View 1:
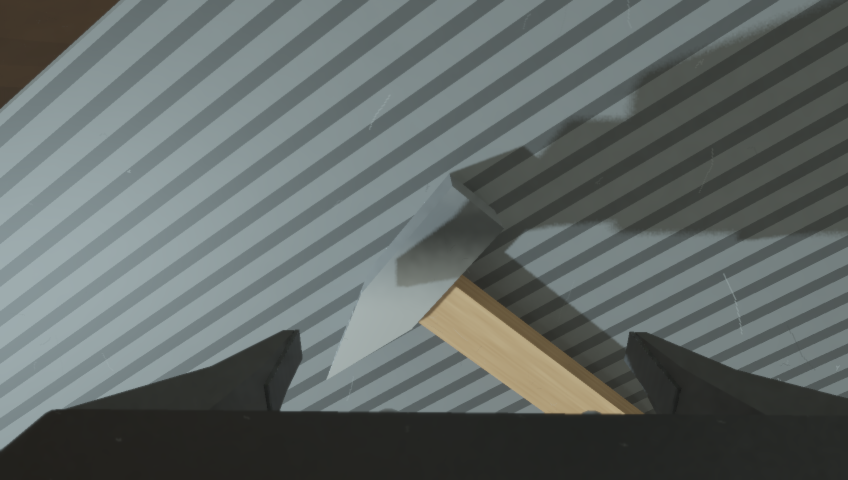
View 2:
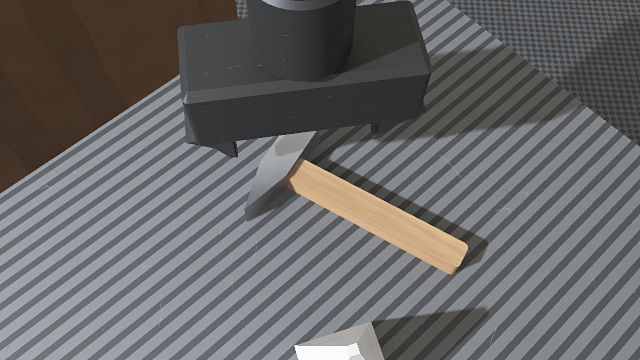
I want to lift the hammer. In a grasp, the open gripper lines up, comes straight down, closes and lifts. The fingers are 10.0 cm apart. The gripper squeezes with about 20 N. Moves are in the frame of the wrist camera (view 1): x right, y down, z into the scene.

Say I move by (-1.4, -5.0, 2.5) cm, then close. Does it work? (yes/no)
no

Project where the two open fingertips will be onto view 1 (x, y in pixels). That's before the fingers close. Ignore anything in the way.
(284, 192) and (556, 193)

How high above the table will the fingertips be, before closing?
1.1 cm
